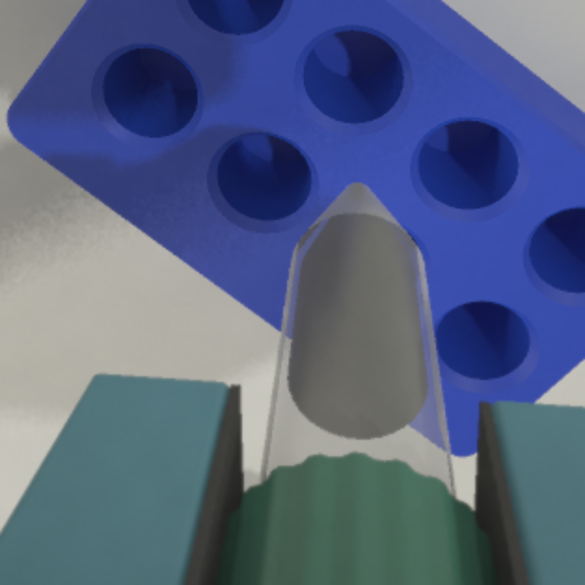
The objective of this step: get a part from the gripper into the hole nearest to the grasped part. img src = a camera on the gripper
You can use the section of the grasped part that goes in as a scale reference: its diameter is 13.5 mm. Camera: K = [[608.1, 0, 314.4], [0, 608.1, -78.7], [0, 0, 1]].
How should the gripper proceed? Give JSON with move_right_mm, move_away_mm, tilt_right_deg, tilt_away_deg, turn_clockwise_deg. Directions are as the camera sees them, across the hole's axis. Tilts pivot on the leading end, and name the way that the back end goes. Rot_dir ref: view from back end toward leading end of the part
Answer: {"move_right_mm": -1.1, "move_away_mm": -0.9, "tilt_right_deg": 0, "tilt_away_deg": 0, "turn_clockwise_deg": 0}

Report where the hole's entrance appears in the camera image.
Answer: [352, 81]

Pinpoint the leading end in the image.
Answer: [357, 195]

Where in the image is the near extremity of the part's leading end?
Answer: [358, 182]

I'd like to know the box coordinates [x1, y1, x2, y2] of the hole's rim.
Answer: [302, 33, 404, 128]

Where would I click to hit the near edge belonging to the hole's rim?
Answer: [354, 33]

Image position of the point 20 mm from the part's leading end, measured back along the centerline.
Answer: [357, 340]

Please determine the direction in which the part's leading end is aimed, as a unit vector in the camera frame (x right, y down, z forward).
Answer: [0.07, -0.20, 0.98]

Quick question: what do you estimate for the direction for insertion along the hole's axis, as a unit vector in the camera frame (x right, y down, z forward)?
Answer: [0.08, -0.20, 0.98]

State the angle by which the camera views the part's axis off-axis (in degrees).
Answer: 35.6

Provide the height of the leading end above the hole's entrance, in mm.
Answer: 28

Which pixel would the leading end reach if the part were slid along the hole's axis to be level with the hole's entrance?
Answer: [359, 87]

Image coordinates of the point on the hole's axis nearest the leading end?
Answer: [349, 187]
